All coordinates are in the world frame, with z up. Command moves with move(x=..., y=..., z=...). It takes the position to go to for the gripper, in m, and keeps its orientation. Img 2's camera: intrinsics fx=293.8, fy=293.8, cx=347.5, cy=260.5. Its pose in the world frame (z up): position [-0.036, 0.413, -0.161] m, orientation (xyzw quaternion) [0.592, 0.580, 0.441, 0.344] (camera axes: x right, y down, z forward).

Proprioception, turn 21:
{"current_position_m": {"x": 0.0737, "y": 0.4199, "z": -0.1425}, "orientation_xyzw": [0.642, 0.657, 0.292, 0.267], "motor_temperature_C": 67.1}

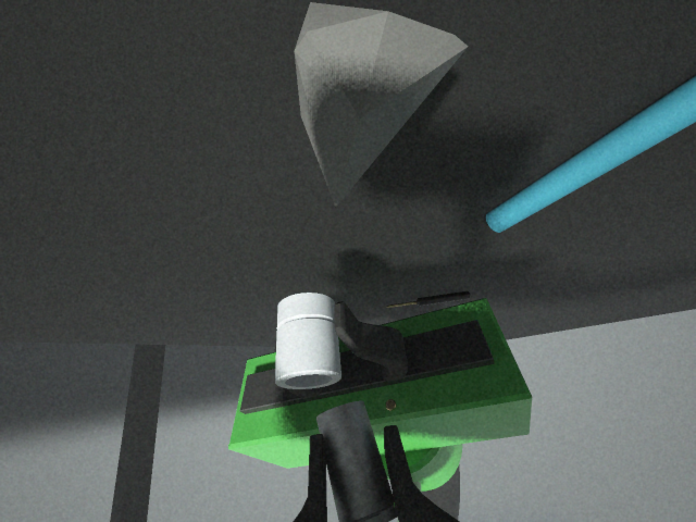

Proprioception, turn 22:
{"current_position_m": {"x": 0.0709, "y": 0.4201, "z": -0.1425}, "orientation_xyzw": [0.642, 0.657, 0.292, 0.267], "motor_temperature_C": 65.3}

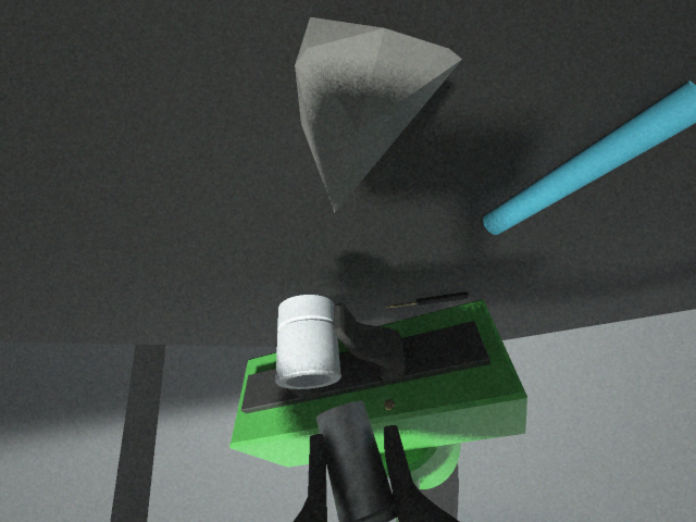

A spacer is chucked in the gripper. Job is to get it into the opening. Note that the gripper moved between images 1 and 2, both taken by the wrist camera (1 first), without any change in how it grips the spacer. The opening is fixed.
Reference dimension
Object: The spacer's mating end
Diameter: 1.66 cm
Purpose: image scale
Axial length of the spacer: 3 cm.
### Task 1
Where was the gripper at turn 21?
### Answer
{"x": 0.0737, "y": 0.4199, "z": -0.1425}

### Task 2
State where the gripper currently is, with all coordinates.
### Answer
{"x": 0.0709, "y": 0.4201, "z": -0.1425}
